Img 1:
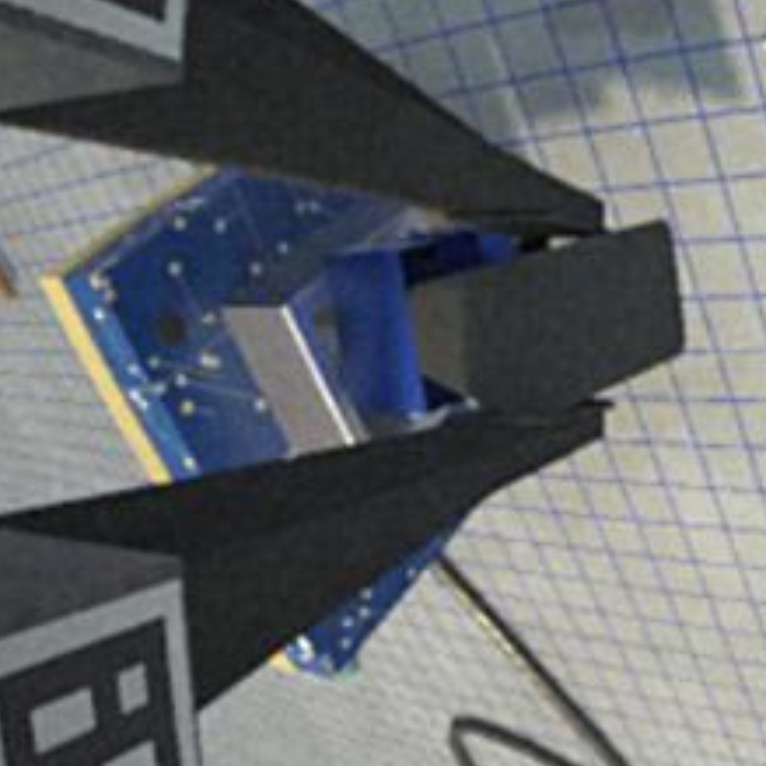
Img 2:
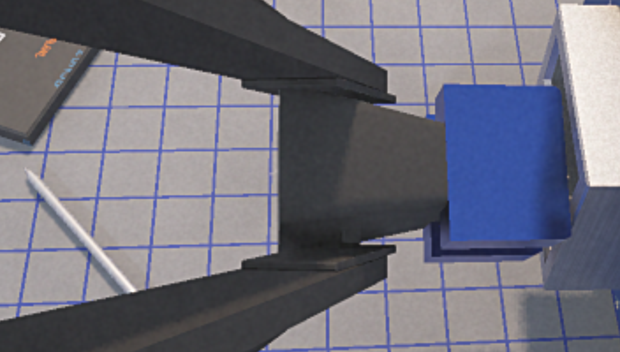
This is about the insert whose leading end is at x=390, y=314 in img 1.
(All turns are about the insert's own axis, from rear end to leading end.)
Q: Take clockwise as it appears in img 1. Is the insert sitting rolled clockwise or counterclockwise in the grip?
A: Counterclockwise
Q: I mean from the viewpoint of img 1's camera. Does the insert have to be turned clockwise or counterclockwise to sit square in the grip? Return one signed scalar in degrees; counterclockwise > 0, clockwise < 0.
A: -13
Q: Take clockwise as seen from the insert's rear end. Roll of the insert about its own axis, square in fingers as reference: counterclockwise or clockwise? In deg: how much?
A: Counterclockwise, 13°
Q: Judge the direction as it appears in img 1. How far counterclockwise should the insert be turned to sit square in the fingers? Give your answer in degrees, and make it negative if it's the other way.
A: -13
